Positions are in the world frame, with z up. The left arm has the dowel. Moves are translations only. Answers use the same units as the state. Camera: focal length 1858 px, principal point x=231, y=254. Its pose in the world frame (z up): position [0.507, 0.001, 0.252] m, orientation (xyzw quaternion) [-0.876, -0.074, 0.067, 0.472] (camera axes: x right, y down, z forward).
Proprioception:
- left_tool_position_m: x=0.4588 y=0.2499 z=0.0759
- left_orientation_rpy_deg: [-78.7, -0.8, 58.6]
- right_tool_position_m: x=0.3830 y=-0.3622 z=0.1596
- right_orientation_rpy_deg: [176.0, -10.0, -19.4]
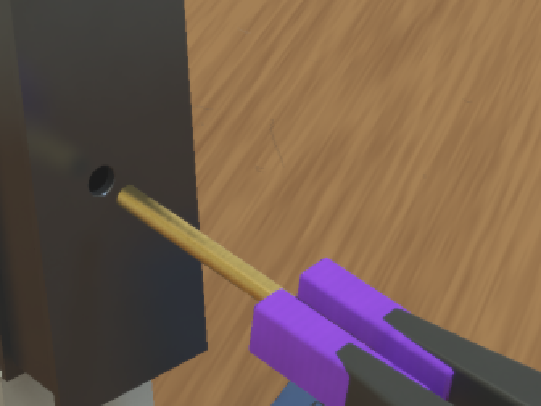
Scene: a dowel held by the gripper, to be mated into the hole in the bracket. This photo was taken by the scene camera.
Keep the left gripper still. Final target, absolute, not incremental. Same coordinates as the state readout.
x=0.4588 y=0.2499 z=0.0759

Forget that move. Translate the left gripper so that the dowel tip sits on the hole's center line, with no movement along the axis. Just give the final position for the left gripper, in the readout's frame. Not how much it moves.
x=0.4588 y=0.2499 z=0.0758
